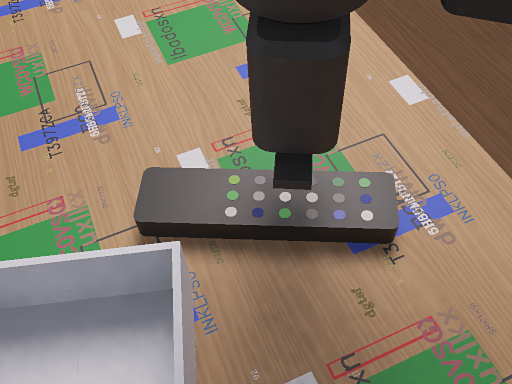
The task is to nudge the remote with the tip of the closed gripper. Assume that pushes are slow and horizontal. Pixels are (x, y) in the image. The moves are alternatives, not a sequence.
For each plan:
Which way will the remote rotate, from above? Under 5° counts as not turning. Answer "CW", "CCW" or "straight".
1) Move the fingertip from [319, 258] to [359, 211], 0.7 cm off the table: CCW
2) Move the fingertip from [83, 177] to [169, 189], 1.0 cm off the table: straight
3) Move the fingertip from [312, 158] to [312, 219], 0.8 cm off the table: CW
